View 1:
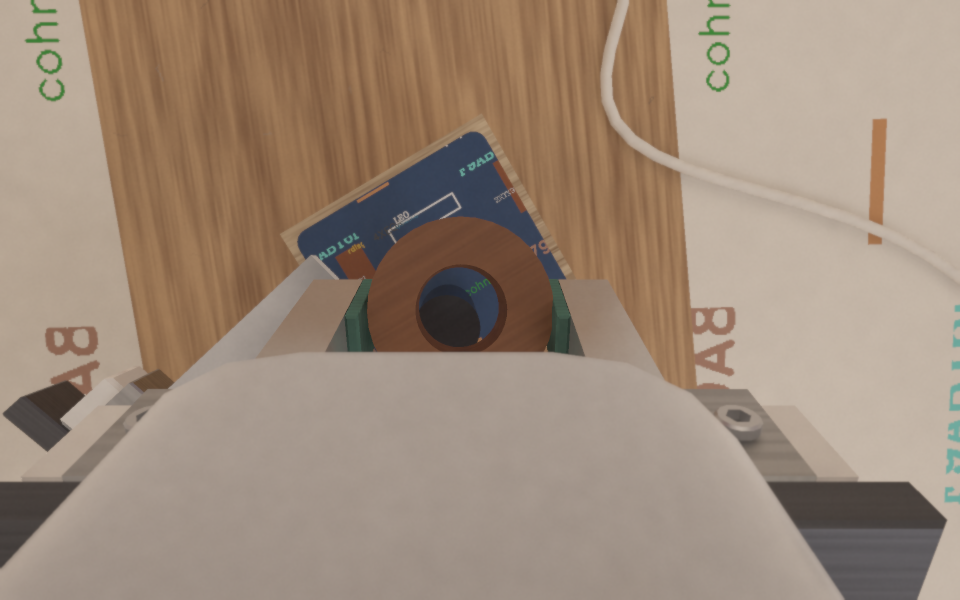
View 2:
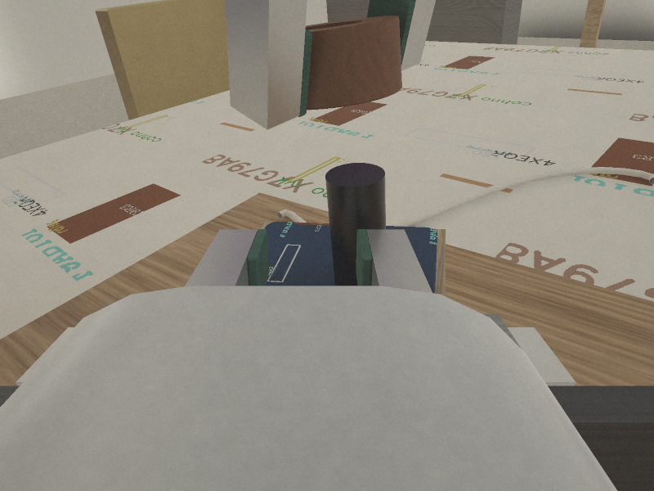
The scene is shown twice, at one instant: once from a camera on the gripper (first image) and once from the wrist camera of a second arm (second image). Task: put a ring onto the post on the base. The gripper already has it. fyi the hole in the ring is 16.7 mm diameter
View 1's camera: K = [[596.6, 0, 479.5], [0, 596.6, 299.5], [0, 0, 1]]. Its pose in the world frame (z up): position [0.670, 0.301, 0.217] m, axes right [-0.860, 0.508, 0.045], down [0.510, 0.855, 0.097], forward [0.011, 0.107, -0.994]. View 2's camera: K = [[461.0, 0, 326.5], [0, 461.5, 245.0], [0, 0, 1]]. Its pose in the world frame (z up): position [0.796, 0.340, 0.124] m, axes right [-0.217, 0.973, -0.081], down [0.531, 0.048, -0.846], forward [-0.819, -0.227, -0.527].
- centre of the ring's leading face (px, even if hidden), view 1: [458, 307]
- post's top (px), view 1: [447, 328]
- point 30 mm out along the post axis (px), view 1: [445, 350]
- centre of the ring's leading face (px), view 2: [336, 94]
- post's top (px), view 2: [355, 174]
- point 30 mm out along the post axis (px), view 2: [348, 56]
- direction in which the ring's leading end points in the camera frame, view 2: [0.12, 0.88, 0.47]
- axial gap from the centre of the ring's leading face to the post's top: 20 mm
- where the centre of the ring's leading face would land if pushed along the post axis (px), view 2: [341, 165]
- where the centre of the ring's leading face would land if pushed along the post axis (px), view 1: [458, 298]

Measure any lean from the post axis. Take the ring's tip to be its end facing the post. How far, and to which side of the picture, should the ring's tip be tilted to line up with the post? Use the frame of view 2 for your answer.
2.5° to the left

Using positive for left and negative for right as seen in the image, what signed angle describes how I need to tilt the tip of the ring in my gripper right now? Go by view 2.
2.5°

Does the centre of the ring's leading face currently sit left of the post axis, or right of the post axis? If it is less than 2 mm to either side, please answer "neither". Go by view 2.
left

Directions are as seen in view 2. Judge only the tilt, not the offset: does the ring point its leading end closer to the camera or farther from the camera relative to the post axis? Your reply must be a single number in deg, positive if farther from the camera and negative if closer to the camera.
-3.8

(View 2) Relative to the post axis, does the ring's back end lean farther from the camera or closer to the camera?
farther

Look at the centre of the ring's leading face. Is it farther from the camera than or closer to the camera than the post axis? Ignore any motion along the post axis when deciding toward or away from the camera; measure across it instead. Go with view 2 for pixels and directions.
farther

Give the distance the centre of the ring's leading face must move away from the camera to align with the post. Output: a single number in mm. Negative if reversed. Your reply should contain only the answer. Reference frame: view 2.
-7
